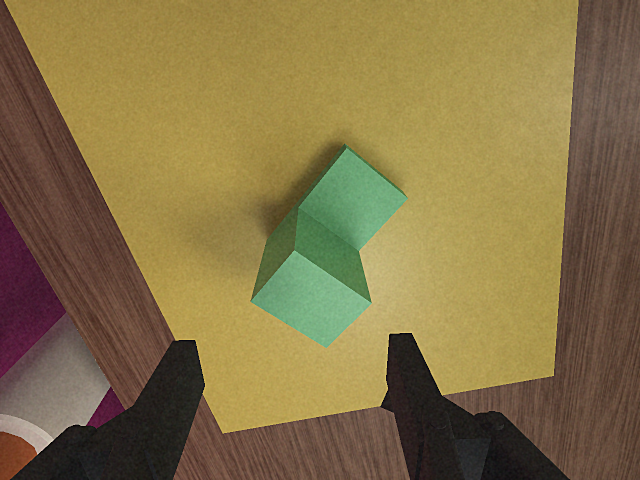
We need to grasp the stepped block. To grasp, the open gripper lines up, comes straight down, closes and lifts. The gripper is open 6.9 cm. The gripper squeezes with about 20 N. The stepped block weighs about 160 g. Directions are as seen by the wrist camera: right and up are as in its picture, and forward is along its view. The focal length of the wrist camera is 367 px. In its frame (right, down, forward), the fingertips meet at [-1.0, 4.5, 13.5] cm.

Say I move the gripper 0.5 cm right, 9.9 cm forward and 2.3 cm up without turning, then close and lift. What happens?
It's held firmly, and lifts cleanly.

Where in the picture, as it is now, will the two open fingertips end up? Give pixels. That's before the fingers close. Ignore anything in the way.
[258, 275] and [366, 272]
